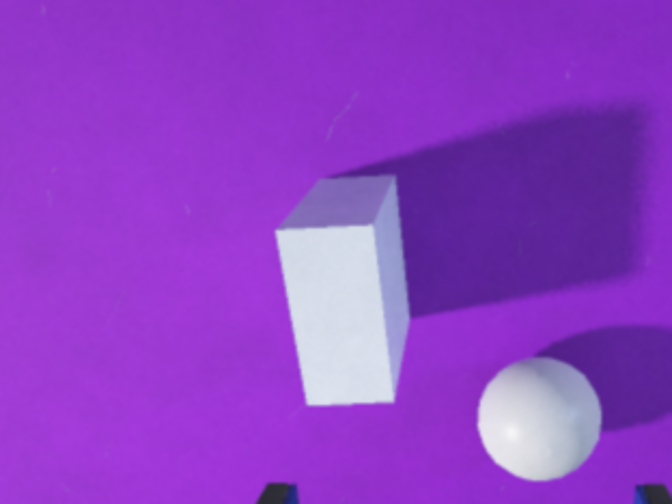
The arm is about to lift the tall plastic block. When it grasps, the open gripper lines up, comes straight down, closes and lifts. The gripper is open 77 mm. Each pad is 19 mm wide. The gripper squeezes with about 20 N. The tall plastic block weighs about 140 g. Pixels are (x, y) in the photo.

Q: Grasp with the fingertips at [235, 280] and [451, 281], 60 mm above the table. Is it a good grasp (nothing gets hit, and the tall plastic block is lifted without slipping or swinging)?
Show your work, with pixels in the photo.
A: Way in: clear.
The fingers overlap it by 17 mm from their tips.
Width at the pads: 32 mm
Once gripped, the pads press on it head-on.
Weight: about 140 g
Center of mass: [354, 282], 9 mm horizontally from the middle of where it's gripped
The pads can hold that.
Answer: Yes
